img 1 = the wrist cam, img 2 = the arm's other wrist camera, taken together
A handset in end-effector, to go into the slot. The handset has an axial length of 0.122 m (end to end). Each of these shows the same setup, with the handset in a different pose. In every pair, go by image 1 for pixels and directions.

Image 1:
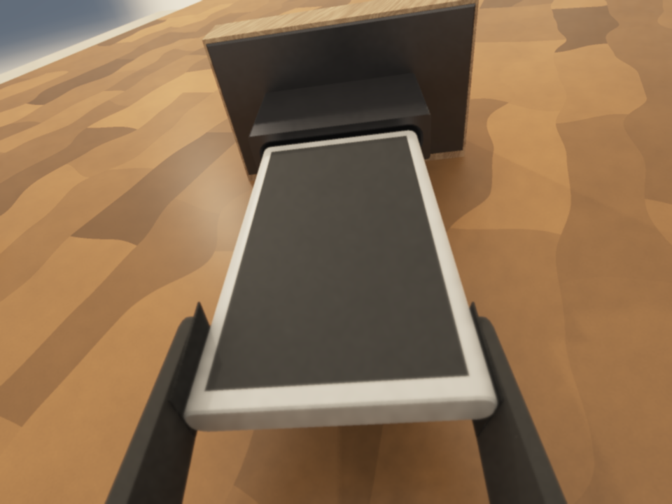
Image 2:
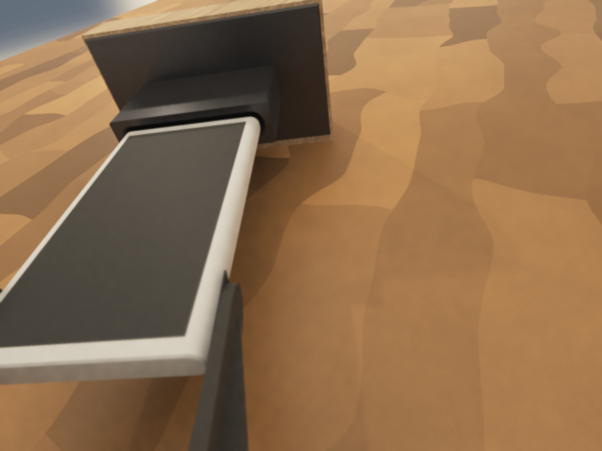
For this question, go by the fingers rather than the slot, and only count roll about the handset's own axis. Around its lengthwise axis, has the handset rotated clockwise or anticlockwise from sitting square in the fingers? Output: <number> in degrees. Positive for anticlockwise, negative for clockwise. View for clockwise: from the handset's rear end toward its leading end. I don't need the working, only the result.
8
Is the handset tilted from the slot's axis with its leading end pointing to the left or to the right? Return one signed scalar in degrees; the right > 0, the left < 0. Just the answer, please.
0
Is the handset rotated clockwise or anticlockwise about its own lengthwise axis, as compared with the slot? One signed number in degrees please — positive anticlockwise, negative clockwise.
0
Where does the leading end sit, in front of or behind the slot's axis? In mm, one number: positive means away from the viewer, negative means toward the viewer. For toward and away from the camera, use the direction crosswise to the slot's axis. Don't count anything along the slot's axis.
0.2
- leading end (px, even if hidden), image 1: (339, 148)
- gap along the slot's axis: 0.2 mm

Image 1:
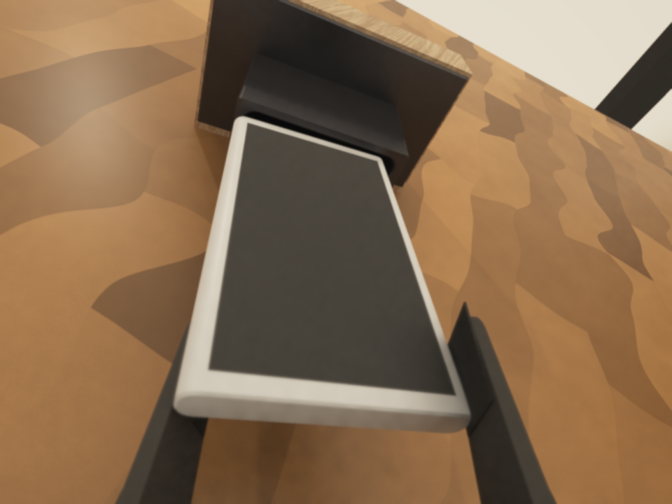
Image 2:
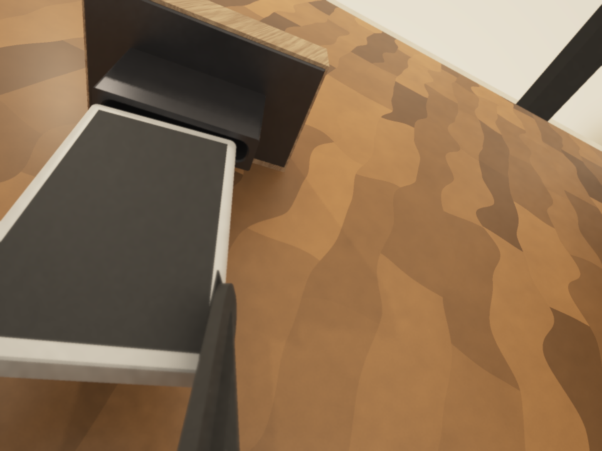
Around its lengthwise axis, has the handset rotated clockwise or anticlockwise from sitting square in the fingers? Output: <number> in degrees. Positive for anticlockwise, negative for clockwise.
-21
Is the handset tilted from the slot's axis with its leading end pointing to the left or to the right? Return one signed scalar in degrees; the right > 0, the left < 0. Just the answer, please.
-5
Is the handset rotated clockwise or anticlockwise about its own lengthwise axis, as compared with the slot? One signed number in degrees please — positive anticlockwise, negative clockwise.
0
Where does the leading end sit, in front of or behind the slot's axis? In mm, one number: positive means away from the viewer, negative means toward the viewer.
-2.0
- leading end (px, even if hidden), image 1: (311, 147)
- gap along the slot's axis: 2.7 mm

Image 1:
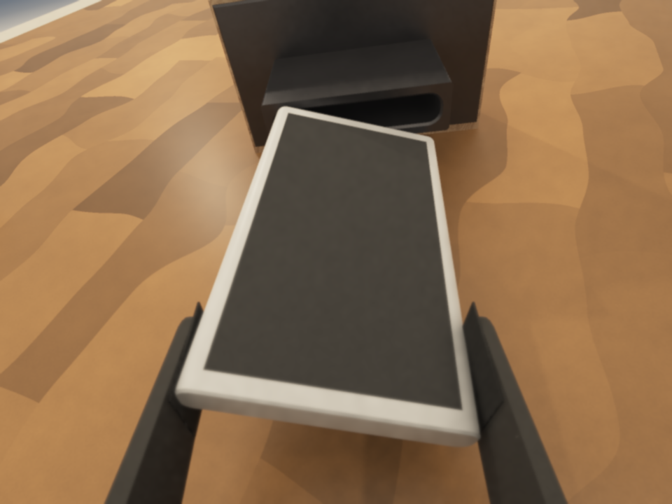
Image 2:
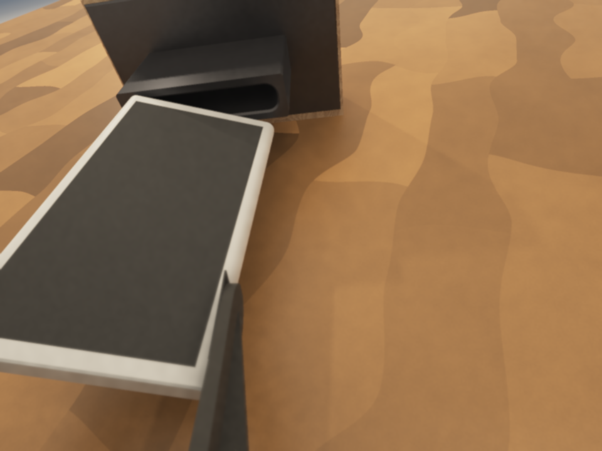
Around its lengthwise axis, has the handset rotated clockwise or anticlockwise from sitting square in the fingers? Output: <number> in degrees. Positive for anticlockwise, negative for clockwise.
-10
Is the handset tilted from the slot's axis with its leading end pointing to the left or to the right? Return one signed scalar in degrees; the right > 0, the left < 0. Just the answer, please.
5
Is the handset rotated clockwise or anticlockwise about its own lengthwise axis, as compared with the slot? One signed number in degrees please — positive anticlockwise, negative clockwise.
-18
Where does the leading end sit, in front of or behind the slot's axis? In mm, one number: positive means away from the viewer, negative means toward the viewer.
4.1
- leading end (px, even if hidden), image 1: (356, 131)
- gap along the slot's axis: 4.1 mm

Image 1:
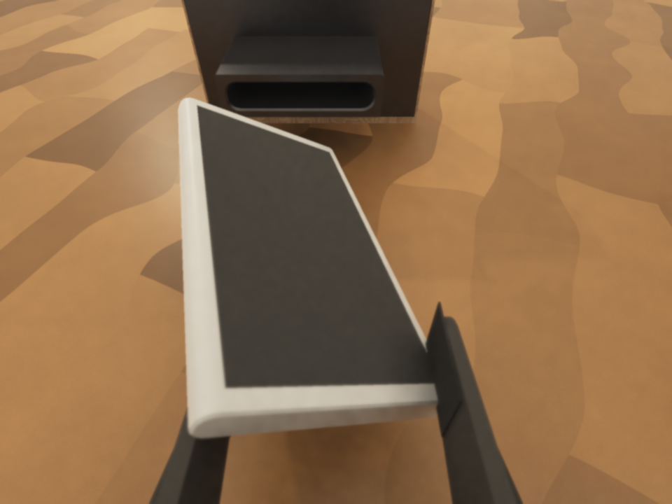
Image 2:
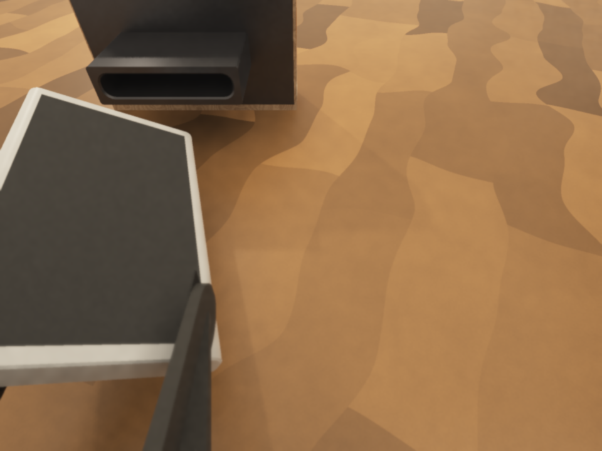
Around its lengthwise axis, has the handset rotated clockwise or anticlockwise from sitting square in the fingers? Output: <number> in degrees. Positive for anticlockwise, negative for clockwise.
-30
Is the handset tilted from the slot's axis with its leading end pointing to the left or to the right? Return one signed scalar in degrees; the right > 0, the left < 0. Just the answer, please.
-16
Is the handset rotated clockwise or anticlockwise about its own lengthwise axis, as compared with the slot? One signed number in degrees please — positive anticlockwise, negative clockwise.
-30
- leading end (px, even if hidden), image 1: (263, 134)
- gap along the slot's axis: 35.4 mm
